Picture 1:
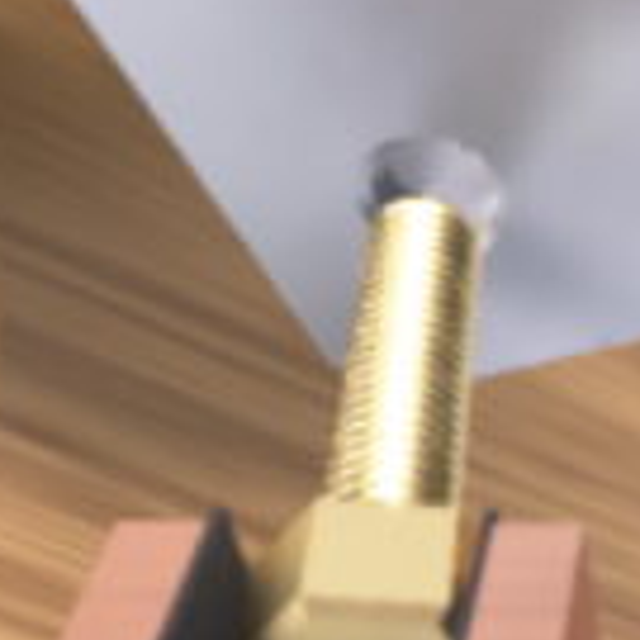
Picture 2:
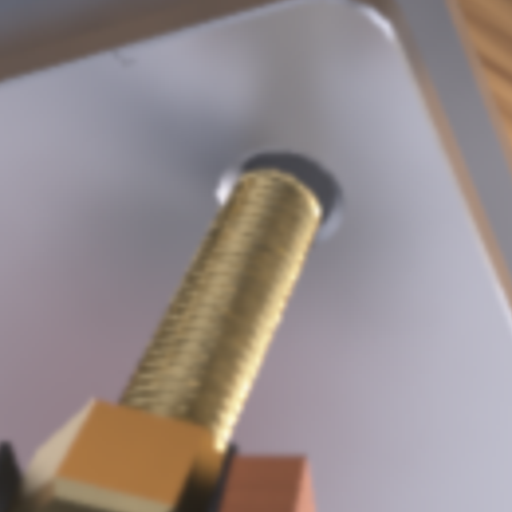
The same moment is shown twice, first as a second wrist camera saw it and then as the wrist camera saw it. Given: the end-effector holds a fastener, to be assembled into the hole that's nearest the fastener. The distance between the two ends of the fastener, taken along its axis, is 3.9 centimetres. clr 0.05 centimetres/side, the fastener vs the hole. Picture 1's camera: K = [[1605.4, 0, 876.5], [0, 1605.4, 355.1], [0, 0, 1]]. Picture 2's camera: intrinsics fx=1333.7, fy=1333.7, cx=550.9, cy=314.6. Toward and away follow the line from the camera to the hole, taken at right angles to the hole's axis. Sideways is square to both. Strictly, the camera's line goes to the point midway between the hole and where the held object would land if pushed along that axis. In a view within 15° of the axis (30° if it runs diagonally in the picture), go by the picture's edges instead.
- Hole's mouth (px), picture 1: (431, 199)
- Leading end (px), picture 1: (426, 241)
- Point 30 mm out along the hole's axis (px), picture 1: (327, 511)
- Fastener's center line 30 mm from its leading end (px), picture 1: (383, 564)
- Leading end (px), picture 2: (274, 207)
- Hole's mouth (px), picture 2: (282, 200)
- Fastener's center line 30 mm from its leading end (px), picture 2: (152, 464)
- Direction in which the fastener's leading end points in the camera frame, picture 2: [0.11, -0.64, 0.76]
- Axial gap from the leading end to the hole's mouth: 3.1 mm
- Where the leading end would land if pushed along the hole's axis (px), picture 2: (280, 186)
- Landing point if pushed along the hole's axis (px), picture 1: (435, 215)
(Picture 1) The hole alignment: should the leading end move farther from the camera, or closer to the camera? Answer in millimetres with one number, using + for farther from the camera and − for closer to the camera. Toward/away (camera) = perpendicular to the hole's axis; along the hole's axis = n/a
-1.3
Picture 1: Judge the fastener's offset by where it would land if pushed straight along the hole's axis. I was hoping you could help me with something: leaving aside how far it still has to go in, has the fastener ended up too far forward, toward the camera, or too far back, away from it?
back
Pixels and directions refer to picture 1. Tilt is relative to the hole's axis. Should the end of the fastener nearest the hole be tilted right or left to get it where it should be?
right
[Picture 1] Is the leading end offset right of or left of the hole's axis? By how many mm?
Right, 0.6 mm
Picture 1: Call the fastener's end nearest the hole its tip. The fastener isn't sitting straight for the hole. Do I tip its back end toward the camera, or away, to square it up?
Away
